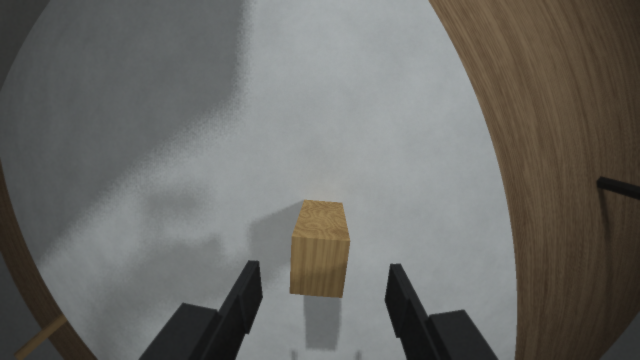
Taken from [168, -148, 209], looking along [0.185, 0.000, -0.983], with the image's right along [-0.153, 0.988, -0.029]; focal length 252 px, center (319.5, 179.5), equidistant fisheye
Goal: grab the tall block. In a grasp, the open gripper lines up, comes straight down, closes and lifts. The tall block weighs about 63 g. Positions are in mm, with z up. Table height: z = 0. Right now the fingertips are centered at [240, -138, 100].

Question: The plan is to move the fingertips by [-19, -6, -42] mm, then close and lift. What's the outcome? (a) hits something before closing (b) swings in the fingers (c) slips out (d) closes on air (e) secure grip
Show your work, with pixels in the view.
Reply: Open fingertips: [269, 218] and [370, 220]
Their height above the table: 58 mm
Way in: clear.
The fingers overlap it by 22 mm from their tips.
Width at the pads: 33 mm
Once gripped, the pads press on it head-on.
Weight: about 63 g
Center of mass: [320, 241], 18 mm horizontally from the middle of where it's gripped
The pads can hold that.
Answer: e

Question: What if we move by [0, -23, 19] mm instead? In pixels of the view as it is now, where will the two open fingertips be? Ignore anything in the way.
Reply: [206, 289] and [346, 300]

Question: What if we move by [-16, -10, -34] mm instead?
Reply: [259, 226] and [365, 229]

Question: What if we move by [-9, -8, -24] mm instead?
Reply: [258, 242] and [369, 246]

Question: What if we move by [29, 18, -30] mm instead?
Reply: [295, 295] and [390, 295]
